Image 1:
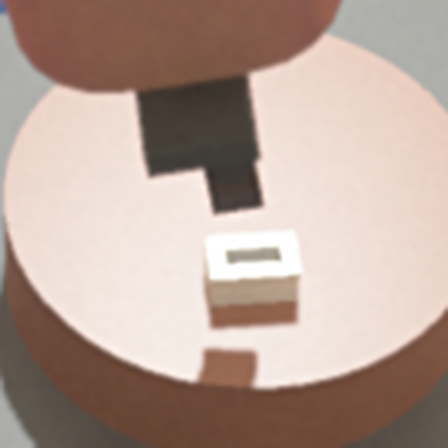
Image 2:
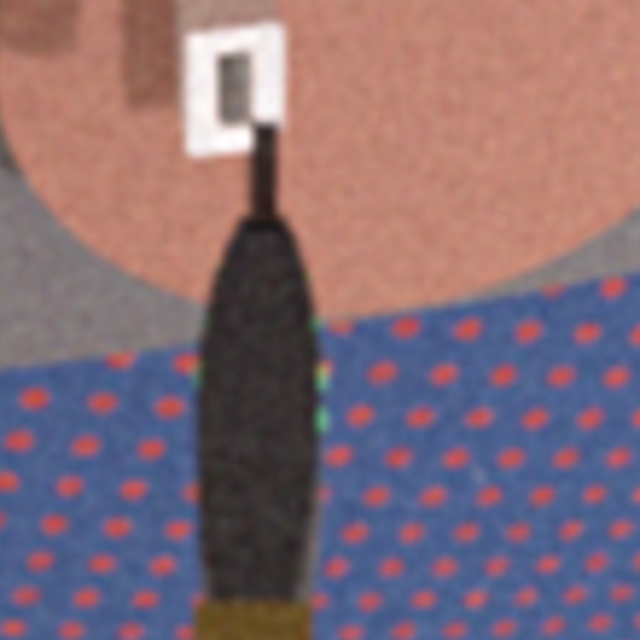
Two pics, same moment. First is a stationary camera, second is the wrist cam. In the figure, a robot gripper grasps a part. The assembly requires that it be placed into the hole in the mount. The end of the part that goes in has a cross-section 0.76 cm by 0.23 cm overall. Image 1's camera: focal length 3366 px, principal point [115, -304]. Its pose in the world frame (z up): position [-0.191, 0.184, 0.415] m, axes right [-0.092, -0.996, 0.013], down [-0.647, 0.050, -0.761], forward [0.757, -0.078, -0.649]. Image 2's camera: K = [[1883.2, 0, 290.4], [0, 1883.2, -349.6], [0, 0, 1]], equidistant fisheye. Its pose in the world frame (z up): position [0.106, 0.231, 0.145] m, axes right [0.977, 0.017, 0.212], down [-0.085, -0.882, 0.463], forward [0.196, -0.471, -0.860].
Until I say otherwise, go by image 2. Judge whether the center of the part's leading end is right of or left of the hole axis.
Right
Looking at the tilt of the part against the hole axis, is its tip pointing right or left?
Right
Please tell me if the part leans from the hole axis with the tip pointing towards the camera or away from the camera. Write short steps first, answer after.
If it were straight, the part would be seen about 45° from end-on
It's seen about 34° from end-on
Its rear end leans 45 - 34 = 11° towards the camera, so its tip points away from the camera
Answer: Away
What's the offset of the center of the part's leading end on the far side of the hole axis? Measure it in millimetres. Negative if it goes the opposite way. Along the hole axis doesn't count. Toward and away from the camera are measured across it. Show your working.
Image 2: tip at [265, 159], hole at [235, 91]
Image 1: tip at [238, 205], hole at [253, 255]
Let g be the gap along the axis, d the offset away from image 2's camera, and s the offset to the right in image 2
s ≈ 0.7 mm
In image 2 it looks 5.6 mm out along the axis: 0.68 g + 0.74 d = 5.6
In image 1 it looks -2.6 mm across the axis (right is positive): 0.93 d - 0.37 s = -2.6
Solving: g = 11.0 mm, d = -2.5 mm
Answer: -2.5
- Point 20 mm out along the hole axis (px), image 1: [258, 163]
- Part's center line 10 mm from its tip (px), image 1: [231, 172]
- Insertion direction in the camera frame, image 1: [-0.01, 0.76, 0.65]
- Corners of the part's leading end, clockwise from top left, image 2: [249, 117], [280, 117], [280, 200], [250, 200]
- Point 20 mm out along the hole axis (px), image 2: [287, 267]
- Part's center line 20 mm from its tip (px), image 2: [261, 325]
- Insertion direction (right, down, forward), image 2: [-0.21, -0.46, 0.86]
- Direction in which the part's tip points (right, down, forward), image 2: [0.00, -0.32, 0.95]
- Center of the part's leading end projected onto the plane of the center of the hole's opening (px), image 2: [237, 67]
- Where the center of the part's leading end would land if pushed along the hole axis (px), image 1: [235, 255]
